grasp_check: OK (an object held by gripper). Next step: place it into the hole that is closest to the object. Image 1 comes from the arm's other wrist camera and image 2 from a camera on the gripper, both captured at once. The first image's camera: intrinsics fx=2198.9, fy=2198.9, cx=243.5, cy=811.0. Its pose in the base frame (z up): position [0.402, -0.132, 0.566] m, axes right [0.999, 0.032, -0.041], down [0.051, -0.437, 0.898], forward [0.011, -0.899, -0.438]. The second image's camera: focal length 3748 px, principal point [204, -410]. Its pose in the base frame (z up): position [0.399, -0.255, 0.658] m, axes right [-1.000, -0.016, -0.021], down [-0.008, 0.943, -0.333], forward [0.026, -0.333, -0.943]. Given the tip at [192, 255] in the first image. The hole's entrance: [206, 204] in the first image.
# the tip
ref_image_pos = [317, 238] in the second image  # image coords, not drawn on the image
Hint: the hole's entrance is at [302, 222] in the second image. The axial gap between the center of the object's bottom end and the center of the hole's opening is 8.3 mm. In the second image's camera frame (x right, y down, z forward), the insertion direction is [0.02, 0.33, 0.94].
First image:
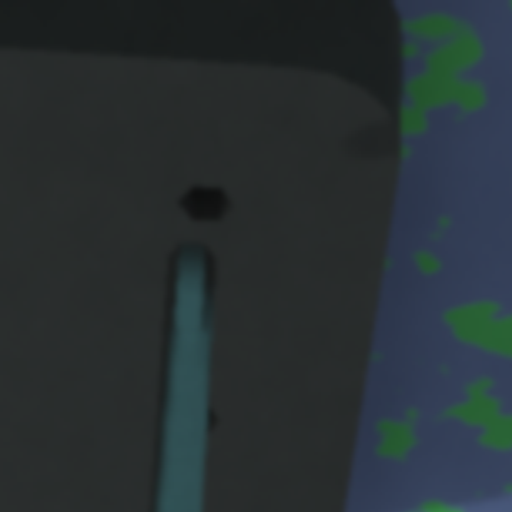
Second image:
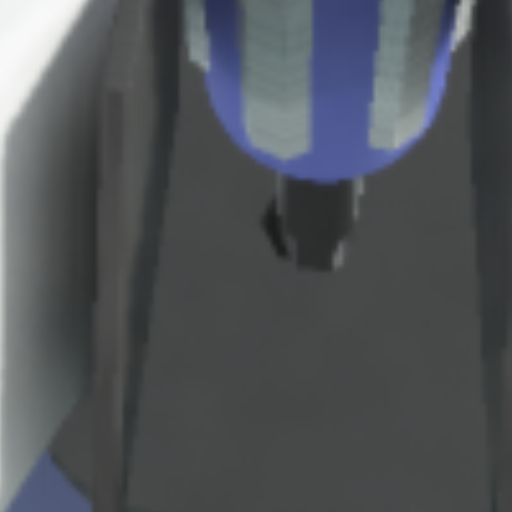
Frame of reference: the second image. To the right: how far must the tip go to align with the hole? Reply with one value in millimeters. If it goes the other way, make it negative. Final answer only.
-0.9

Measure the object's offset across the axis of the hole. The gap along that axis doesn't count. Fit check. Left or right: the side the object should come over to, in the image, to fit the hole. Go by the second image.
Left
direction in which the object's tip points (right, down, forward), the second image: [0.02, 0.33, 0.94]

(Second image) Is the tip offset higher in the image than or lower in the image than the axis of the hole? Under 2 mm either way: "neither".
lower
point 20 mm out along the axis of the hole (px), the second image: [303, 161]
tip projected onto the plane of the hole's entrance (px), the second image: [316, 260]
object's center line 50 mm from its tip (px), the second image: [325, 61]

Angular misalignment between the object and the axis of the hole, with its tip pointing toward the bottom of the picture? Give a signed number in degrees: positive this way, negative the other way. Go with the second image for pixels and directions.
0
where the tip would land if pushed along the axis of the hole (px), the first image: [196, 185]
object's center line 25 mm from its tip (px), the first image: [177, 478]

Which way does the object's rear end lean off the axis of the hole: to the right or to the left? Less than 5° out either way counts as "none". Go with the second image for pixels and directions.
none
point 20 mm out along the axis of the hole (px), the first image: [195, 373]

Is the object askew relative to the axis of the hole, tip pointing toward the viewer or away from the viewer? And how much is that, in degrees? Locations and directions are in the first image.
0°
